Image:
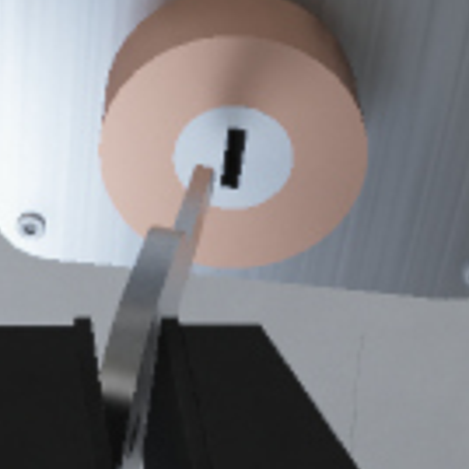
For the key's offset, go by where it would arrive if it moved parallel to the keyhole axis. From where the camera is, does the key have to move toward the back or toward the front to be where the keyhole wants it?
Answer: back
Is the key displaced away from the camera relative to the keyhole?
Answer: No
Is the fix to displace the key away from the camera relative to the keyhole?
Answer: Yes
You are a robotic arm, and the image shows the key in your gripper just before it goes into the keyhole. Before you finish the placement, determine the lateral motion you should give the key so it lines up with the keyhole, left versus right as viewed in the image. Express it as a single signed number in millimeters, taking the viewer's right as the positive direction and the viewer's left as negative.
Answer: +3 mm
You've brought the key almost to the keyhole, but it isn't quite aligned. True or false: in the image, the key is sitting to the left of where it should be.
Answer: True
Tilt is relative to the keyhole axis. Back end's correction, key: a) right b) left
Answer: a
